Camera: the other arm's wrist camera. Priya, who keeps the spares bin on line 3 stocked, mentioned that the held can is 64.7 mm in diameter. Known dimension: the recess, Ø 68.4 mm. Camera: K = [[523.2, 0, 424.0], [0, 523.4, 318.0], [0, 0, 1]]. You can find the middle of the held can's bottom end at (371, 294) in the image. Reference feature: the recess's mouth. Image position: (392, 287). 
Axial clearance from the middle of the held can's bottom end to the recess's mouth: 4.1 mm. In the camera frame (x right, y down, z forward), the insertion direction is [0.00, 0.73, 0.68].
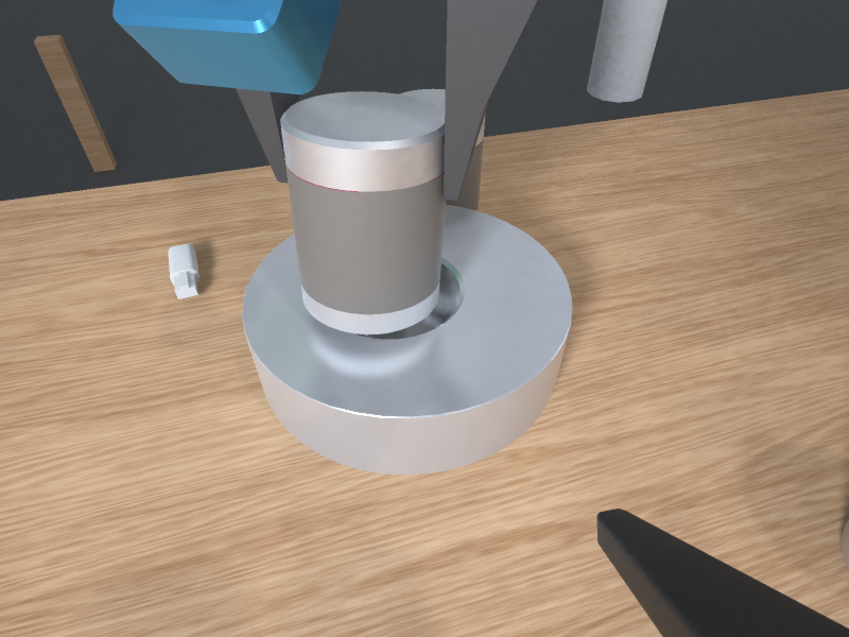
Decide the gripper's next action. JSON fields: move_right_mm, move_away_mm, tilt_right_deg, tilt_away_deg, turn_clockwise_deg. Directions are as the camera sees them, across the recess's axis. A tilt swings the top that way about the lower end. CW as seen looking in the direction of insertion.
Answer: {"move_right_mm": 10.3, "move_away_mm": 8.6, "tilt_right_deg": -3, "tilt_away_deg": -5, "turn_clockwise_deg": 0}
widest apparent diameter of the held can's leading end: 127 px
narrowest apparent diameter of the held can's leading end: 74 px
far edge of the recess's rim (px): (388, 248)
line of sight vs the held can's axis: 54 deg
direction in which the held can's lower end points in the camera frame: [-0.04, 0.79, 0.62]
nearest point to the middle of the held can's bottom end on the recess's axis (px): (391, 281)
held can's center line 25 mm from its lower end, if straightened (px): (367, 251)
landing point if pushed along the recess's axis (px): (372, 300)
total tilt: 5 deg
